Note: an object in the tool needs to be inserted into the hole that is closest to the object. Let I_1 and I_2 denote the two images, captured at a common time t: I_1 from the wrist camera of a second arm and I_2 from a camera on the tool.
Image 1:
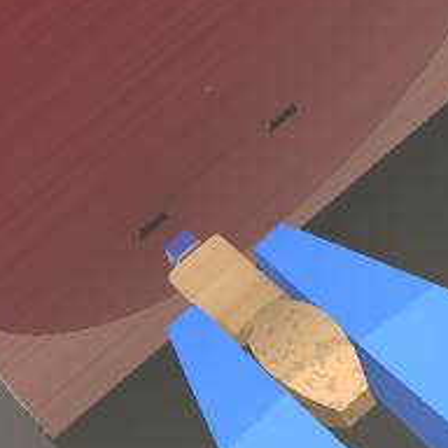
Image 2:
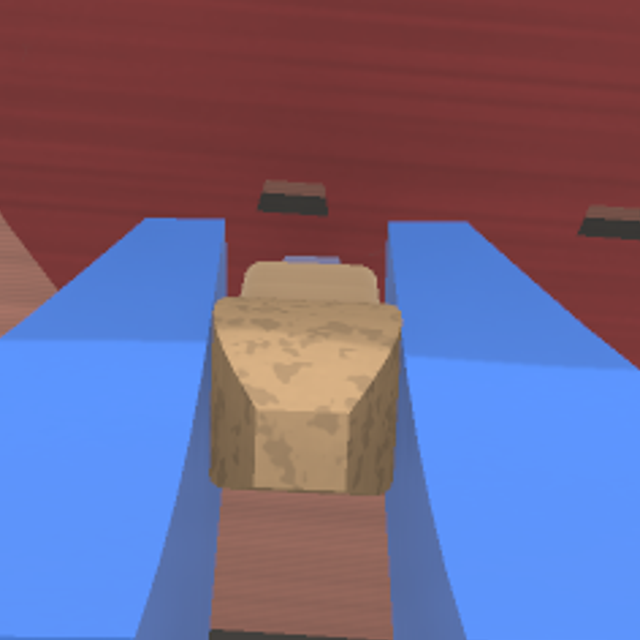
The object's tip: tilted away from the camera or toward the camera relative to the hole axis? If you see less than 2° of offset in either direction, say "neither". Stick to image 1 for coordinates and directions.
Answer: away
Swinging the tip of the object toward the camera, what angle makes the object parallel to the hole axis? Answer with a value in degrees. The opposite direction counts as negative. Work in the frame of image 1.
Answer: 19
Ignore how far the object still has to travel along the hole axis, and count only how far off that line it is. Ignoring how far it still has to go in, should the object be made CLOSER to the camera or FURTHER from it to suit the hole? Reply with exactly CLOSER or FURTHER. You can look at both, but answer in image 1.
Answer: CLOSER
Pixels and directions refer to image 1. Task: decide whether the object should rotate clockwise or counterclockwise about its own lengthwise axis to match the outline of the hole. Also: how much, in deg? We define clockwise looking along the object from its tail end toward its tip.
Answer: clockwise, 2°
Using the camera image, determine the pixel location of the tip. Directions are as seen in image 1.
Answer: (178, 243)
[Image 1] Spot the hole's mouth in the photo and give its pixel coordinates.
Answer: (153, 225)
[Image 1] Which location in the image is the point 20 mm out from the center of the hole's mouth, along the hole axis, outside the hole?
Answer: (242, 316)
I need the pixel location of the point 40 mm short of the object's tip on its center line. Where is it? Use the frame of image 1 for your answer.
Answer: (341, 392)
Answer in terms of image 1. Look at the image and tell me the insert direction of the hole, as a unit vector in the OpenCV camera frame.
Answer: [-0.68, -0.70, 0.21]
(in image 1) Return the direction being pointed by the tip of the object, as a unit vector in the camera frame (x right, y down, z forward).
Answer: [-0.61, -0.59, 0.53]
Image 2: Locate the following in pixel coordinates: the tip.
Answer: (311, 270)
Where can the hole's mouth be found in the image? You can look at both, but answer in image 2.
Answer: (293, 198)
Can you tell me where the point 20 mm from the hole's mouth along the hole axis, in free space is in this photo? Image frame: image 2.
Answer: (287, 341)
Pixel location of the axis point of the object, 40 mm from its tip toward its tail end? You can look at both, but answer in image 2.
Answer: (302, 428)
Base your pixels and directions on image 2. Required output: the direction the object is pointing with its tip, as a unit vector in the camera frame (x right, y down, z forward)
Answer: [0.01, -0.23, 0.97]
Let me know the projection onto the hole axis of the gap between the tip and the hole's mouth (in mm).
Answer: 2 mm
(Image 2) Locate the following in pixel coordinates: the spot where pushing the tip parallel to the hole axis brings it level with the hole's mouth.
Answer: (312, 254)
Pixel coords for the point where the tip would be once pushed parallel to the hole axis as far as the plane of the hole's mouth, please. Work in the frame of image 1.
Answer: (167, 232)
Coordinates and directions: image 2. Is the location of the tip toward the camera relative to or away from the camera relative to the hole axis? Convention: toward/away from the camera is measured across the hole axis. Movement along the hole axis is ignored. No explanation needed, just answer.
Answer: away
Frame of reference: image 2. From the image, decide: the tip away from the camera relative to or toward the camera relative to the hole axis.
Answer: away
